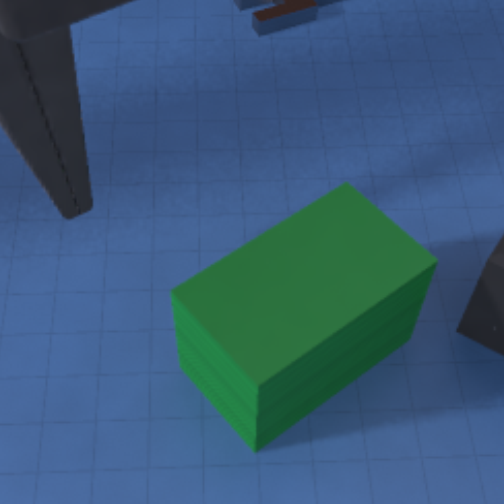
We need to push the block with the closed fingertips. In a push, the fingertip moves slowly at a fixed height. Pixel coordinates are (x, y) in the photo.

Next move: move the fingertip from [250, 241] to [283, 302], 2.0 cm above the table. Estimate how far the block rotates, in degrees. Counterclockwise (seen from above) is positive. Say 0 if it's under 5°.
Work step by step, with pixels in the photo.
In the photo, it goes mostly down.
The center of mass is at [300, 317]. Projected to the push's height, it's at [299, 326].
The push's line passes through the center of mass.
Pushing down, through the center of mass, slides it with almost no turn.
Answer: 0
